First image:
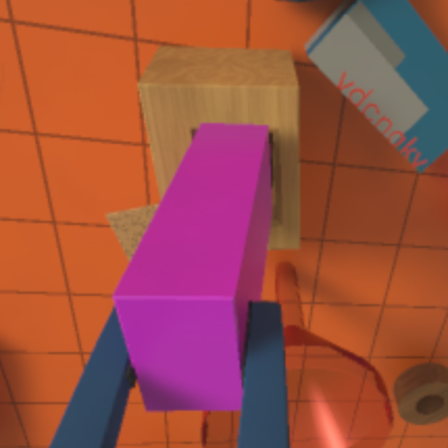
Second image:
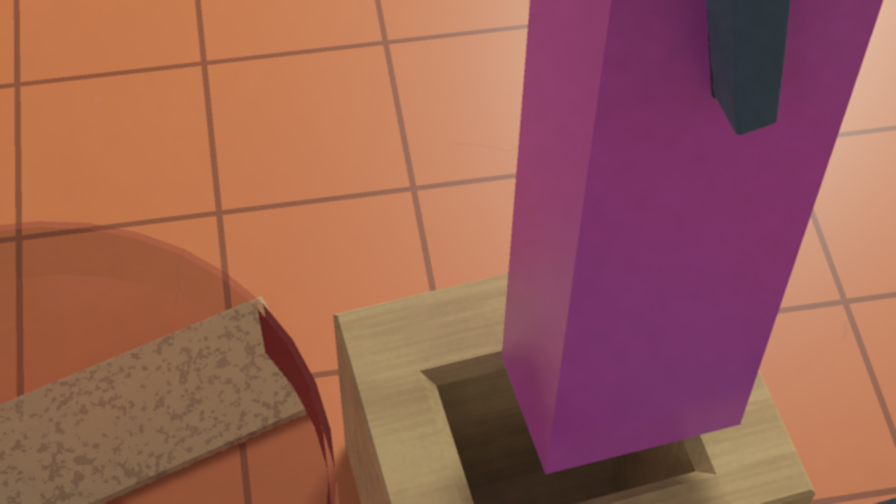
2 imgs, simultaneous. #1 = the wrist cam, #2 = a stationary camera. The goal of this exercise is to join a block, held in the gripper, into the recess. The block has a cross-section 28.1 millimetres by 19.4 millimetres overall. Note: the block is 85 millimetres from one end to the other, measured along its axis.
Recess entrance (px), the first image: x=240, y=181
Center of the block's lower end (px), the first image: x=239, y=168
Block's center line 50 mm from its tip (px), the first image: x=215, y=254
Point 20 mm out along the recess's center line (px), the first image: x=239, y=210
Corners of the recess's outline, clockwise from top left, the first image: x=197, y=134, x=273, y=134, x=277, y=222, x=210, y=224
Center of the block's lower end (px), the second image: x=618, y=391
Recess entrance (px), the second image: x=565, y=421
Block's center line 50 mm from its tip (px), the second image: x=667, y=149
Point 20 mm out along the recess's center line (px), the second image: x=578, y=353
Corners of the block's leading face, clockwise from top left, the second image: x=501, y=358, x=686, y=314, x=739, y=426, x=545, y=475
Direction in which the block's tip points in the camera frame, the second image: [-0.01, 0.62, 0.79]
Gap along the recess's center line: 6 mm
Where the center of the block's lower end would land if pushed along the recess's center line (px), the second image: x=613, y=411
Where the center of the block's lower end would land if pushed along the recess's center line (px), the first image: x=239, y=160
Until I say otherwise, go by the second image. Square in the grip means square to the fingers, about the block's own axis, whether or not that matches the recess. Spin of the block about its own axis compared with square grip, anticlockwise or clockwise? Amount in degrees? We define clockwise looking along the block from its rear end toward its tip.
0°
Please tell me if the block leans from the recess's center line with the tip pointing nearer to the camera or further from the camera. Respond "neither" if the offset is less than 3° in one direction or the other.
Nearer
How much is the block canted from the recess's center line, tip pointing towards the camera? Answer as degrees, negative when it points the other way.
5
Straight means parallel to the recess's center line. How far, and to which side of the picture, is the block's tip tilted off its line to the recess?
2° to the right
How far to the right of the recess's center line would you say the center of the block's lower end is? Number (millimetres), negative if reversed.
6
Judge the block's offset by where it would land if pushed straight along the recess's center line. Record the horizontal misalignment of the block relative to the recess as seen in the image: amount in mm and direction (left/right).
6 mm right
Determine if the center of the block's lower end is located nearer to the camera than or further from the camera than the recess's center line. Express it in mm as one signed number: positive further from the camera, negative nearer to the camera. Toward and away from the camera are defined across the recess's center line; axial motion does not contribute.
3
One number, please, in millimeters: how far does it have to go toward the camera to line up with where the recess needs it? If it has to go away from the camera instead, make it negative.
+3 mm
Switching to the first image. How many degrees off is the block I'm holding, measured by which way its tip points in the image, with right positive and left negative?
5°
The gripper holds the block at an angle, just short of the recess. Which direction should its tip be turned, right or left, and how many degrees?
Left, 5 degrees
